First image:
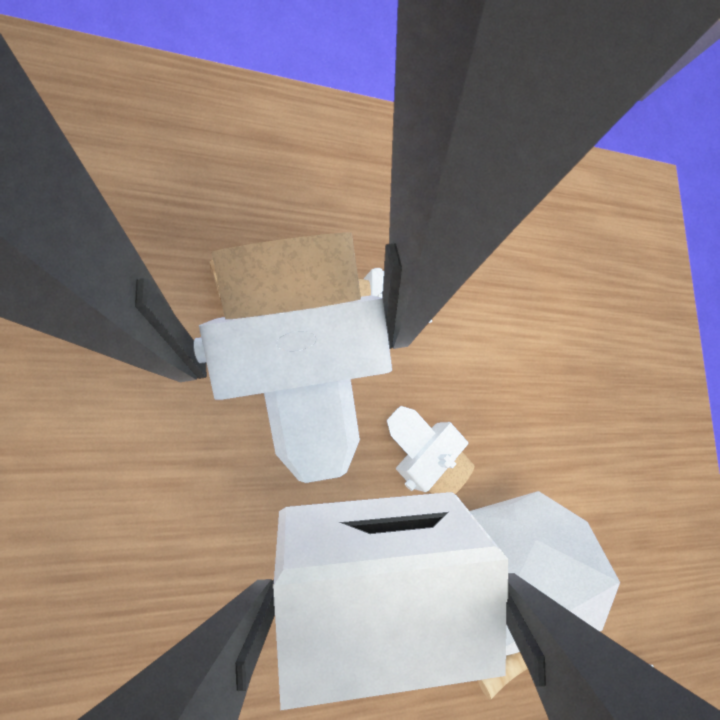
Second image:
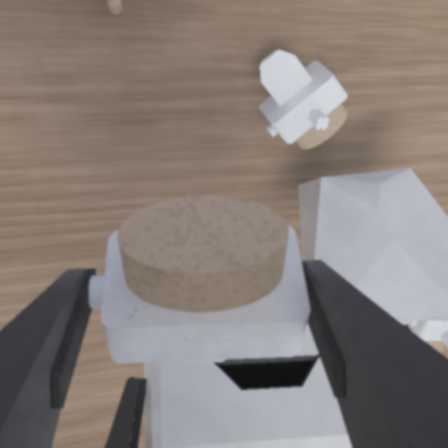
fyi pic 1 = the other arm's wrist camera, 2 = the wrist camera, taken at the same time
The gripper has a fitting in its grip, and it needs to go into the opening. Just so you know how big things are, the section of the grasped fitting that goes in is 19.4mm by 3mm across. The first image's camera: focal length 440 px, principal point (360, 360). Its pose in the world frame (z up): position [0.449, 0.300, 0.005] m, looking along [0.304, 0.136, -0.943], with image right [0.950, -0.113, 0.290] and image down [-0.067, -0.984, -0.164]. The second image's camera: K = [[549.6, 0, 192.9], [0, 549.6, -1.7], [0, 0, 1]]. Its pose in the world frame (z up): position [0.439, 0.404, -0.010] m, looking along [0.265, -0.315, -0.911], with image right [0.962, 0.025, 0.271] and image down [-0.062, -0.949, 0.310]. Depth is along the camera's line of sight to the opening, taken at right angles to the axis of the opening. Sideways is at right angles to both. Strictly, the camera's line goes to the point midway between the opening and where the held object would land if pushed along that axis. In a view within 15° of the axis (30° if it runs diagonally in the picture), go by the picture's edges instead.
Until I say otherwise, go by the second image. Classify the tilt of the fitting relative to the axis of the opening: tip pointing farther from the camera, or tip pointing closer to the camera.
farther
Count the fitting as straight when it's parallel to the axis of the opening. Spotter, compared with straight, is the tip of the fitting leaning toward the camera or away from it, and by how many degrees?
Away from the camera, 5°
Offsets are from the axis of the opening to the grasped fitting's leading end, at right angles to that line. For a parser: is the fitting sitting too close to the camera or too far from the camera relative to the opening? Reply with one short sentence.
It is too close to the camera.
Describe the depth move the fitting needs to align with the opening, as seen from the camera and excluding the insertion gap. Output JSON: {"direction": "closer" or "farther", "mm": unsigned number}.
{"direction": "farther", "mm": 10.0}
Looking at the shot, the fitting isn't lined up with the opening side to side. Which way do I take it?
Right
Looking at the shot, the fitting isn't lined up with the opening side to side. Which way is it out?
Left
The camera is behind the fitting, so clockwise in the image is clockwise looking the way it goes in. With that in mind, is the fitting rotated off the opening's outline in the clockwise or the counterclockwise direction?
It's rotated off in the clockwise direction.
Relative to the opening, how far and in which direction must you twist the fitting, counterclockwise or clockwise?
Twist it 3° counterclockwise.
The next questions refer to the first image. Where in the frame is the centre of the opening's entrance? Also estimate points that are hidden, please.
(398, 523)
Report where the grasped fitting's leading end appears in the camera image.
(322, 478)
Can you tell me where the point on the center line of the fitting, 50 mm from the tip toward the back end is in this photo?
(284, 256)
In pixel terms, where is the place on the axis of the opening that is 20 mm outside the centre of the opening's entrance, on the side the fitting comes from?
(397, 444)
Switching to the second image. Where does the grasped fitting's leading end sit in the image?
(204, 358)
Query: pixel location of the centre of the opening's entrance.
(269, 372)
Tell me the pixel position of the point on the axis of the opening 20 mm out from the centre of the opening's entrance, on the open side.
(285, 334)
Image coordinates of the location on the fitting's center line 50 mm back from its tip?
(203, 240)
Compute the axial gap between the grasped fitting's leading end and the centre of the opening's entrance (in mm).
13.8 mm
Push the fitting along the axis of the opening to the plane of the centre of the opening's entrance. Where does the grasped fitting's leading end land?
(198, 384)
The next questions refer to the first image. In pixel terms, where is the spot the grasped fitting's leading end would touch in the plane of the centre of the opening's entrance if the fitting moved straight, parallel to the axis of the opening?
(324, 534)
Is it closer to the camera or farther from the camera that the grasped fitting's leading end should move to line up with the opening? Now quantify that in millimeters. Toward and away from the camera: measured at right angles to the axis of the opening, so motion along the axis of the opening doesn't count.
farther, 4.0 mm
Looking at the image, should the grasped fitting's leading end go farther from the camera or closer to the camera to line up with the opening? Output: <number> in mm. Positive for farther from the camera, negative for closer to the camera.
4.0
